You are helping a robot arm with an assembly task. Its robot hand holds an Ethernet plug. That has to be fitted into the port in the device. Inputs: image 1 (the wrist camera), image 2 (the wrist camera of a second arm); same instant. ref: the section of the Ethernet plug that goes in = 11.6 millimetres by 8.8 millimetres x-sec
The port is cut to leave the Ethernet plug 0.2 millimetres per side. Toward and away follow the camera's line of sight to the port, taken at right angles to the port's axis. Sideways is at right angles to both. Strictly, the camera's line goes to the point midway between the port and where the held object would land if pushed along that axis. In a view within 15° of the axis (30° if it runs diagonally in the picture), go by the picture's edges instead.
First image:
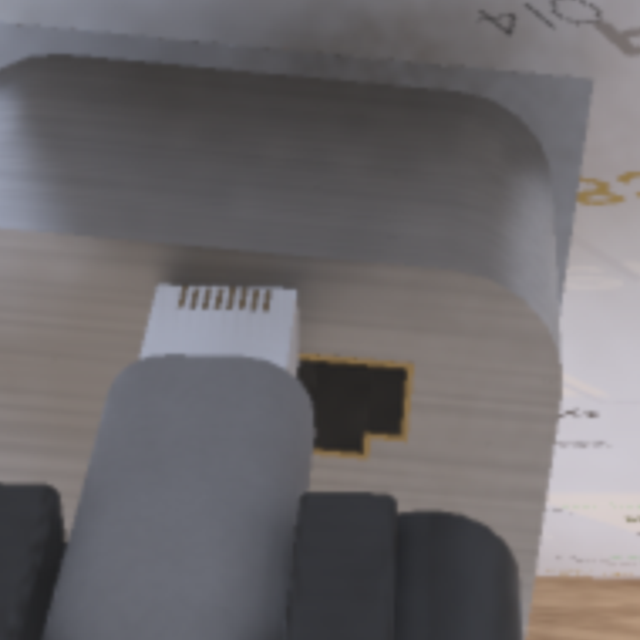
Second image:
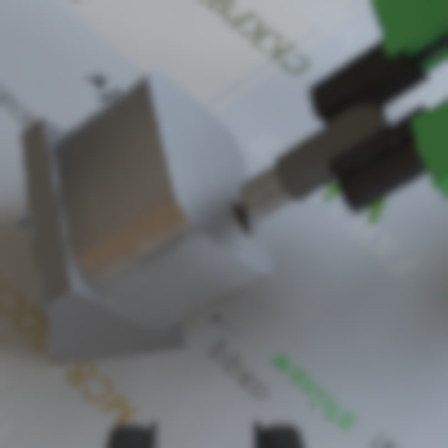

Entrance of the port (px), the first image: (336, 396)
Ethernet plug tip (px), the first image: (229, 320)
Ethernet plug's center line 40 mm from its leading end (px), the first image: (174, 626)
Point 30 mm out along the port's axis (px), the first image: (306, 603)
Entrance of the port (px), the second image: (242, 218)
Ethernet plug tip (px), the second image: (249, 203)
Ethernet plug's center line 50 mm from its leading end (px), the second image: (381, 122)
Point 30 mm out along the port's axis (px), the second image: (322, 170)
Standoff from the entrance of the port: 0.4 mm
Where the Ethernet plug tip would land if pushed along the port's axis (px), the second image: (248, 203)
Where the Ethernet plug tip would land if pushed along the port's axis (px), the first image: (230, 317)
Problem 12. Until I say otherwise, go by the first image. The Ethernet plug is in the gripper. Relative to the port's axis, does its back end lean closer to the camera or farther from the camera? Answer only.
Farther
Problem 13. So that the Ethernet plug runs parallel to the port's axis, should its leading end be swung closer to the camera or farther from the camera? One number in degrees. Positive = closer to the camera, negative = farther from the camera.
-2
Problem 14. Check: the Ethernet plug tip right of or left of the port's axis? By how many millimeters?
Left, 10.3 mm
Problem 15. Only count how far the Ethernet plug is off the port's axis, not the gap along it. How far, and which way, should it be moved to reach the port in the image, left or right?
10.3 mm right
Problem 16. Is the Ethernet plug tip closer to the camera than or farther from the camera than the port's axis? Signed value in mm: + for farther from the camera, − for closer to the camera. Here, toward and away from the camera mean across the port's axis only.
-5.4
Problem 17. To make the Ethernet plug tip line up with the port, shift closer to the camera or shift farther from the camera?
Farther
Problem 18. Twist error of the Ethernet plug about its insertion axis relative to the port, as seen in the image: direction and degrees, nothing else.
counterclockwise 3°
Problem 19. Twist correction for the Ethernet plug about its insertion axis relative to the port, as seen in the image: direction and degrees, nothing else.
clockwise 3°
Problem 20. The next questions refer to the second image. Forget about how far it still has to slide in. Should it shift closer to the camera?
Yes
